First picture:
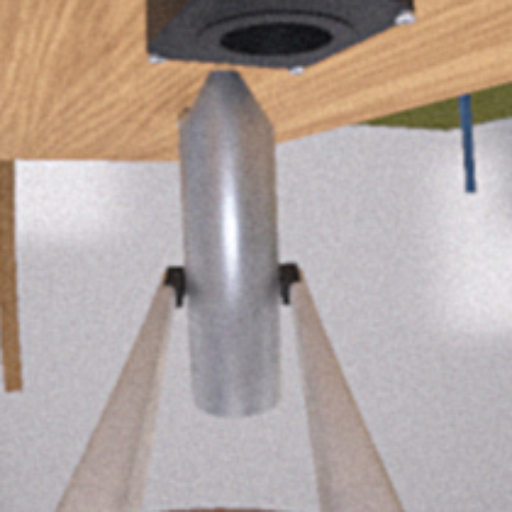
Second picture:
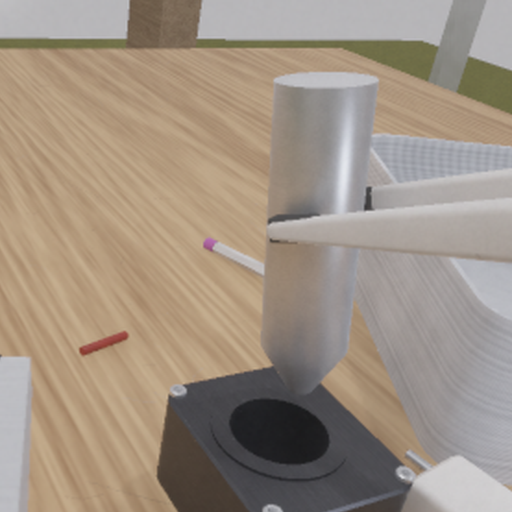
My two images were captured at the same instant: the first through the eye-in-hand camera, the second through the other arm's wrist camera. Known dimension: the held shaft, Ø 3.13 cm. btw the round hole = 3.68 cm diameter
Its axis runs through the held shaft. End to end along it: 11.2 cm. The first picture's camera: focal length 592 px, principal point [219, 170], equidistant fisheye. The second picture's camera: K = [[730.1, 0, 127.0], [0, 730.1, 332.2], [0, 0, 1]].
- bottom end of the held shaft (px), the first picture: [223, 70]
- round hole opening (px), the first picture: [276, 40]
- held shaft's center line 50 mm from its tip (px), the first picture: [230, 225]
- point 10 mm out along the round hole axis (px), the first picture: [277, 71]
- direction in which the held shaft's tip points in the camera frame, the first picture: [-0.04, -1.00, -0.08]
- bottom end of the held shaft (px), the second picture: [300, 388]
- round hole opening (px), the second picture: [279, 429]
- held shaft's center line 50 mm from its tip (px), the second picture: [310, 265]
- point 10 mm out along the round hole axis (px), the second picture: [284, 408]
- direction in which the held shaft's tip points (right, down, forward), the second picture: [0.04, 0.89, 0.46]
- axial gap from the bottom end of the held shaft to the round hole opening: 9 mm
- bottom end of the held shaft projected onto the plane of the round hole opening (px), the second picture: [295, 405]
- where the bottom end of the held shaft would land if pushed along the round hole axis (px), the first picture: [222, 45]
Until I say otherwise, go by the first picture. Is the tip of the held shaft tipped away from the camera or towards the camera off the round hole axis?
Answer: towards
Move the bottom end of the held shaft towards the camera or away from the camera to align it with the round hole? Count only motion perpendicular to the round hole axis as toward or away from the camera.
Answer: towards
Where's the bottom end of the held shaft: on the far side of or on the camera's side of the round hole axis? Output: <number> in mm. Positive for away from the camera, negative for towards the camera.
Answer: 3
